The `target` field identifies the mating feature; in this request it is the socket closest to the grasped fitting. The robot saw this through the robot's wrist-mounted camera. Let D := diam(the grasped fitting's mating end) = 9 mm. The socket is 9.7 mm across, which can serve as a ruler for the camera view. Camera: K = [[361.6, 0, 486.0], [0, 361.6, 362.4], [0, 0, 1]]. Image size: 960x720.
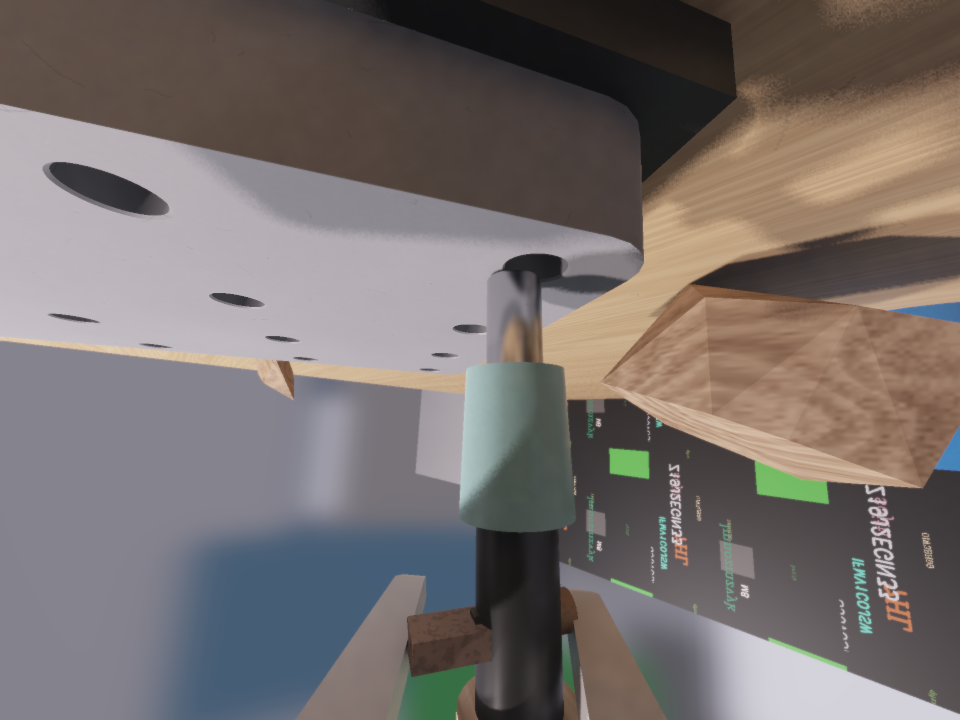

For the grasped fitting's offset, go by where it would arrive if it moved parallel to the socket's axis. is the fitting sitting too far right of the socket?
no

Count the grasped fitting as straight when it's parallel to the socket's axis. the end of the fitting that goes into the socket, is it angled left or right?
left

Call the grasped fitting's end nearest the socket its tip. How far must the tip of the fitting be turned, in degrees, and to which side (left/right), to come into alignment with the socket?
3 degrees, right

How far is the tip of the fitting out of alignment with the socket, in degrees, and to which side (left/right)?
3 degrees, left

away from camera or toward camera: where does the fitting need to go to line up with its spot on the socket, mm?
toward camera, 3.6 mm
